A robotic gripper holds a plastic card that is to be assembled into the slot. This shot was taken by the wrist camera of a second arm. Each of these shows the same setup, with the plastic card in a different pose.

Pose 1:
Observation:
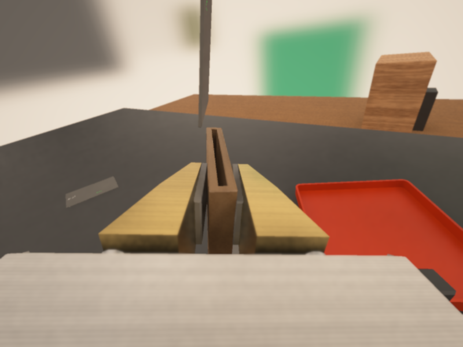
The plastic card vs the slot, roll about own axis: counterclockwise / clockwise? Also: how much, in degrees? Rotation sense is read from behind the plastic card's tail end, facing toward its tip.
3° clockwise
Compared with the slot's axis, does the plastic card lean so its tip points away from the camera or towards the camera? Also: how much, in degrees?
2° towards
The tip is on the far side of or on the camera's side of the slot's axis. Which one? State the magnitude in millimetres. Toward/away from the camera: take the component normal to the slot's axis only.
6 mm to the far side
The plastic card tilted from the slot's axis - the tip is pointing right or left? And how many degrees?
2° left
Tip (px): (204, 110)
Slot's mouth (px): (217, 149)
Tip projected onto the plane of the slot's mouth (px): (204, 143)
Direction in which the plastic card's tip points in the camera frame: [-0.09, 0.89, 0.45]

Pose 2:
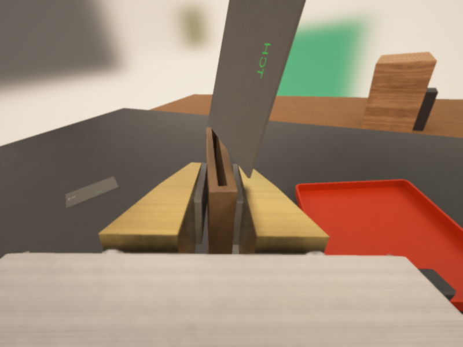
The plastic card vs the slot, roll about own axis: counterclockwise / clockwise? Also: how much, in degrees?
13° counterclockwise
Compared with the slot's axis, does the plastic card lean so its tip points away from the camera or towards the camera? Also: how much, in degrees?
0°
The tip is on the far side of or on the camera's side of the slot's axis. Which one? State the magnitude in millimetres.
2 mm to the far side
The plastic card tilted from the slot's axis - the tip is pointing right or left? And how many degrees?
10° left
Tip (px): (223, 144)
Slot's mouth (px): (217, 149)
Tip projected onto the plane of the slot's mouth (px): (223, 147)
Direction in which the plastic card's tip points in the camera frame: [-0.22, 0.86, 0.46]

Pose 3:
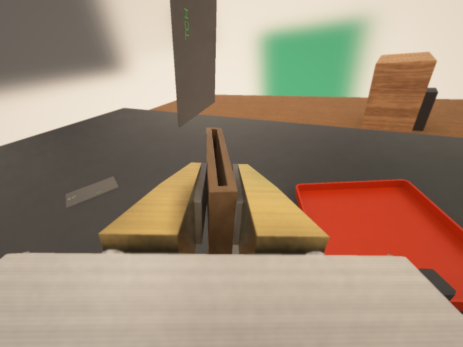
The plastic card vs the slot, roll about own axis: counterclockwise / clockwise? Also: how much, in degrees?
16° clockwise
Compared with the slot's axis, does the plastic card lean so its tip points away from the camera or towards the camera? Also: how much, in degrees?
0°
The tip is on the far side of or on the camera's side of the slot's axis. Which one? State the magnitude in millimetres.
23 mm to the far side
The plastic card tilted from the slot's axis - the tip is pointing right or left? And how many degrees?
0°
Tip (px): (200, 111)
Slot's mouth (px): (217, 149)
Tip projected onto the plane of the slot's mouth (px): (201, 131)
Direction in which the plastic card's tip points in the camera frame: [-0.06, 0.87, 0.48]

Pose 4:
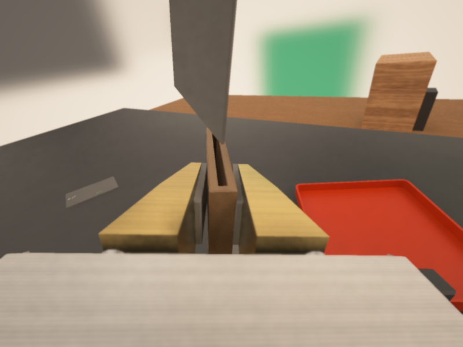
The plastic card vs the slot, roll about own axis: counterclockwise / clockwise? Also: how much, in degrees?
18° counterclockwise
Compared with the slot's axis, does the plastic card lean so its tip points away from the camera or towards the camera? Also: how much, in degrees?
7° away
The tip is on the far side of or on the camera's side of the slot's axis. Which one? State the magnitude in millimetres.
6 mm to the camera's side
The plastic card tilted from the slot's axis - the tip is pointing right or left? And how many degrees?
2° left
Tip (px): (192, 107)
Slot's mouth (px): (217, 149)
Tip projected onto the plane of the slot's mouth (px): (193, 154)
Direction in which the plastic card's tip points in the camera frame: [-0.10, 0.81, 0.58]

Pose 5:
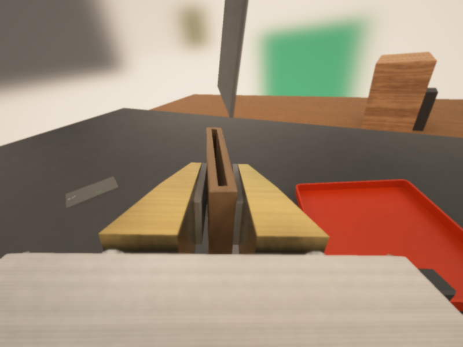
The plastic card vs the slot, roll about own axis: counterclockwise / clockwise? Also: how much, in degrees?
1° clockwise
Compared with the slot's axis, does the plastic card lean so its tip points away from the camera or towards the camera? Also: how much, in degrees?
1° towards
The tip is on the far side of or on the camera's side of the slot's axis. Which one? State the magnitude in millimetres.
10 mm to the camera's side
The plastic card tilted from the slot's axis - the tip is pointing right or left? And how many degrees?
4° left
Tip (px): (222, 96)
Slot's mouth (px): (217, 149)
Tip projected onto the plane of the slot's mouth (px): (220, 159)
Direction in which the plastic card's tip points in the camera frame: [-0.13, 0.87, 0.47]

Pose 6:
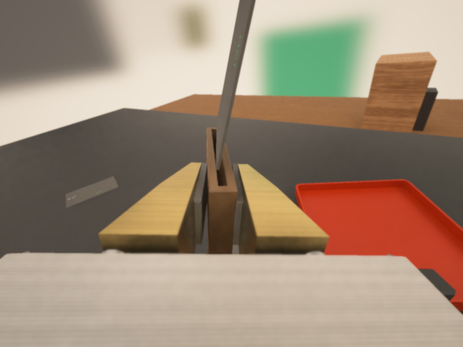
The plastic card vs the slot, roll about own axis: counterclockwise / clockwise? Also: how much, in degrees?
3° clockwise
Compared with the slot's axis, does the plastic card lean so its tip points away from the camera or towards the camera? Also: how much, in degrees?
0°
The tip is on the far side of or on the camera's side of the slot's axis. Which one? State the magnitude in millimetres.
4 mm to the far side
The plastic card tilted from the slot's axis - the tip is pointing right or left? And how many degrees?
9° left
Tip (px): (217, 140)
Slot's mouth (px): (217, 149)
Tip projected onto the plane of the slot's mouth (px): (217, 145)
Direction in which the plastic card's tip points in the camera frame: [-0.22, 0.86, 0.46]

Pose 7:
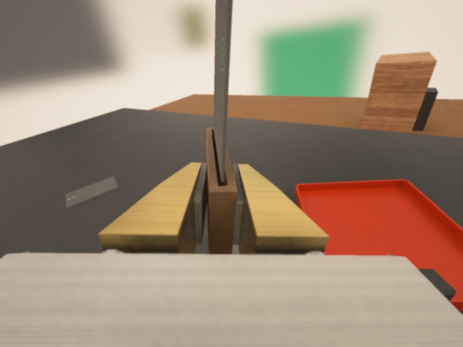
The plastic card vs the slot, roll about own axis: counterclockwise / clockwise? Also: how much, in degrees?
0°
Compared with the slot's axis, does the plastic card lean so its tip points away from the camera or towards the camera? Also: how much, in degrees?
0°
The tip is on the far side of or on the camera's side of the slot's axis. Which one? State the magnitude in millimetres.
0 mm
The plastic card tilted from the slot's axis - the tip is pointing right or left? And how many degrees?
0°
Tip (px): (217, 147)
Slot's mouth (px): (217, 149)
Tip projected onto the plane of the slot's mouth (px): (217, 149)
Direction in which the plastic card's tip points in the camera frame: [-0.06, 0.87, 0.48]

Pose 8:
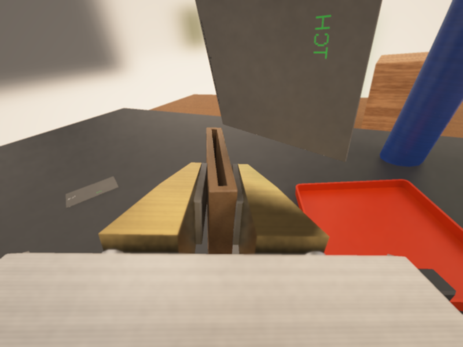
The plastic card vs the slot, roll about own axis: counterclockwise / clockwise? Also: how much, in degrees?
38° counterclockwise
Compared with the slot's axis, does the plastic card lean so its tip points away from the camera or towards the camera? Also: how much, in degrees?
13° away
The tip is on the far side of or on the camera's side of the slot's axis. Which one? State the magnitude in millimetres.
2 mm to the camera's side
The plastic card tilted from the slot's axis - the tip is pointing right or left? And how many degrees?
12° right
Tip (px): (271, 138)
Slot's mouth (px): (217, 149)
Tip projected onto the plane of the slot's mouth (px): (269, 156)
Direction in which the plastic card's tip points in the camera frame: [0.18, 0.75, 0.64]
